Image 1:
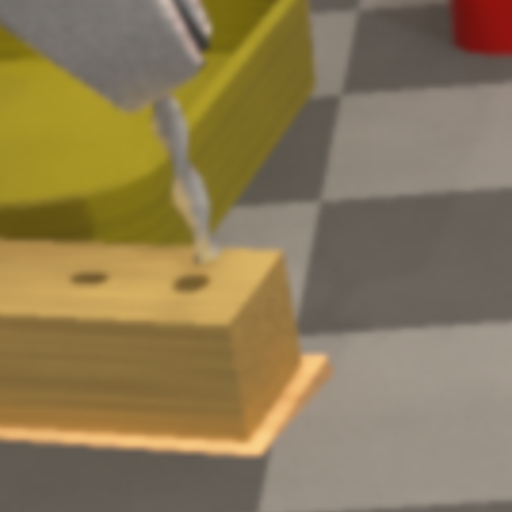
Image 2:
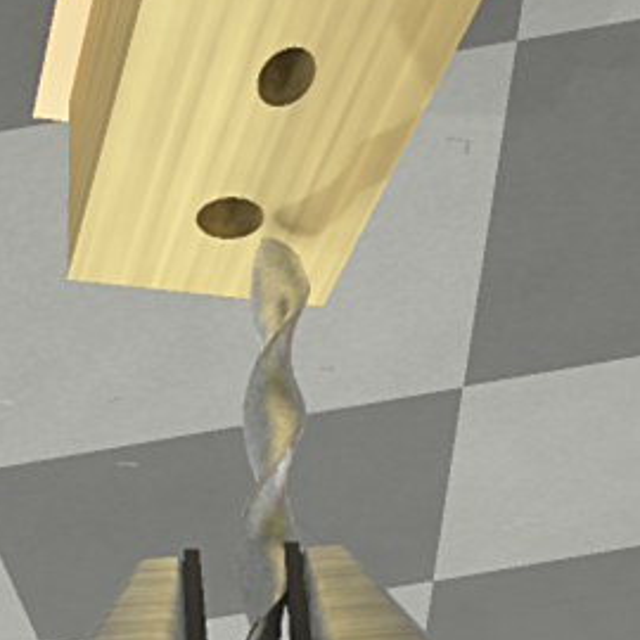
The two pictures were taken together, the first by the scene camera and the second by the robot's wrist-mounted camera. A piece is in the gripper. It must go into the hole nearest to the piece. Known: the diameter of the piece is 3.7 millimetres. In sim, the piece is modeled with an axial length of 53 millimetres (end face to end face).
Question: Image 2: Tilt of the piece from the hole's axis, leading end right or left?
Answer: right

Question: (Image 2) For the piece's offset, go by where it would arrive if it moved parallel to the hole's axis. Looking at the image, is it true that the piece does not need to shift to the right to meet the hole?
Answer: Yes

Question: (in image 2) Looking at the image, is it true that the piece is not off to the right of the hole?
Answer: No

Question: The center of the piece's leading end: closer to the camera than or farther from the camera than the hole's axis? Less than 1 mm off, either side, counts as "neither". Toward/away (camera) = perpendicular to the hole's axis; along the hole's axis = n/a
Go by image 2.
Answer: farther

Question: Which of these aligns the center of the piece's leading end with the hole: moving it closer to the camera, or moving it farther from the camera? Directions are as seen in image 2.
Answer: closer

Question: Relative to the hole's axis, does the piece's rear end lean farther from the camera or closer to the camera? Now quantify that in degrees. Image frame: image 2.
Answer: 4.4 deg closer
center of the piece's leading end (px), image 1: [207, 256]
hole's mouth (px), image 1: [190, 283]
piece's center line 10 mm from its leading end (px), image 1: [185, 181]
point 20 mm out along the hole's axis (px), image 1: [160, 121]
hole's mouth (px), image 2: [230, 218]
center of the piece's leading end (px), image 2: [281, 253]
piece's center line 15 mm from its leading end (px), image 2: [273, 459]
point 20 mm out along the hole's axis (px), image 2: [244, 512]
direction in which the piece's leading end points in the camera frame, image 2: [0.07, -0.85, 0.53]
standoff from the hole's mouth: 2 mm
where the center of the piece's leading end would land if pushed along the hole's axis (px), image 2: [280, 233]
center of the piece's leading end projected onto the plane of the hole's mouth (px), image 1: [209, 268]

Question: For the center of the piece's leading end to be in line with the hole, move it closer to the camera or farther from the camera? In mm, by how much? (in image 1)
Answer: 3 mm closer

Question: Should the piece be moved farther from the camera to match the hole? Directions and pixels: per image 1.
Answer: No
